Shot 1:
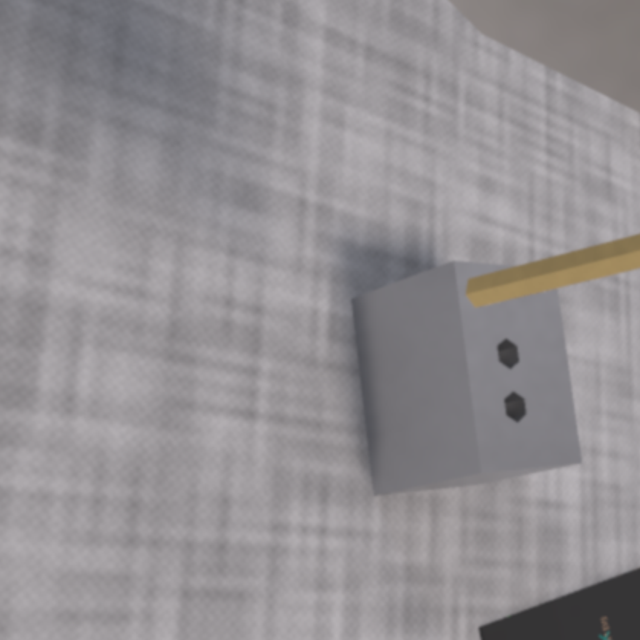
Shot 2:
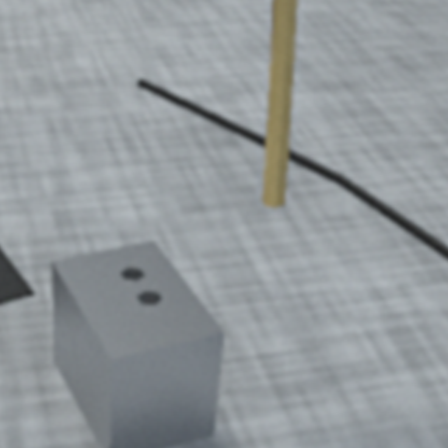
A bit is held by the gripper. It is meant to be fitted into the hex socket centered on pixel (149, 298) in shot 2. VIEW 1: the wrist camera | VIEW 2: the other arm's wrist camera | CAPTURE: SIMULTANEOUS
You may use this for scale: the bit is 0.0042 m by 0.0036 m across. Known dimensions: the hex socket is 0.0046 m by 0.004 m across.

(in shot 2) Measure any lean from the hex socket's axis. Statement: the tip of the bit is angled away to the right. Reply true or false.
true

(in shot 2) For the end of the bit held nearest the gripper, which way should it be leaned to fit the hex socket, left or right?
right

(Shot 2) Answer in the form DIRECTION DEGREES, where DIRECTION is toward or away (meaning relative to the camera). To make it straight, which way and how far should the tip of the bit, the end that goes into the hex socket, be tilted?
away 3

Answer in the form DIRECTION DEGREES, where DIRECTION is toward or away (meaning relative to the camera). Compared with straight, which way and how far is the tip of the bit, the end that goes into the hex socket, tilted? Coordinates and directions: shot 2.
toward 3

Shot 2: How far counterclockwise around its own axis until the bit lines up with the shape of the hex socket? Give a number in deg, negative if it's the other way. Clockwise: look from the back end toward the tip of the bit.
18

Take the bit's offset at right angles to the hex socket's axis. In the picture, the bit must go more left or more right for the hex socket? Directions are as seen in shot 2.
More left

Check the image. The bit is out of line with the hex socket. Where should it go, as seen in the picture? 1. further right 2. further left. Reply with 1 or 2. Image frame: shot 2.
2

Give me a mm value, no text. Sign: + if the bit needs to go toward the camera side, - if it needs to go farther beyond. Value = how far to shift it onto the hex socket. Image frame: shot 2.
6

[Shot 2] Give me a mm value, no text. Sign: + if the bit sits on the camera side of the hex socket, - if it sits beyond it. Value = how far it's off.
-6
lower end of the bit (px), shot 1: (476, 292)
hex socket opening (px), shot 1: (508, 353)
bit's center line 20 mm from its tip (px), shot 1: (596, 262)
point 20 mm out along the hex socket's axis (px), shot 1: (610, 323)
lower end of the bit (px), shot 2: (273, 203)
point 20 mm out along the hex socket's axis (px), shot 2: (153, 198)
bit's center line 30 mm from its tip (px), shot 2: (283, 33)
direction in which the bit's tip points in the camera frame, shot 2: [0.03, 0.88, 0.47]
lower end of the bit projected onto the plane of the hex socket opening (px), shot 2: (264, 286)
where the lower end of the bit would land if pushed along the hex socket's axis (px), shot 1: (389, 322)

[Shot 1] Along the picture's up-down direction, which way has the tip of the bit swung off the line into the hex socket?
Upward

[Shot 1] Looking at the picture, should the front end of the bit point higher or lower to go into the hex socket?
lower

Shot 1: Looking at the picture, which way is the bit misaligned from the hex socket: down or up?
Up

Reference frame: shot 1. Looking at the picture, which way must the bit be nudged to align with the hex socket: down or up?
Down
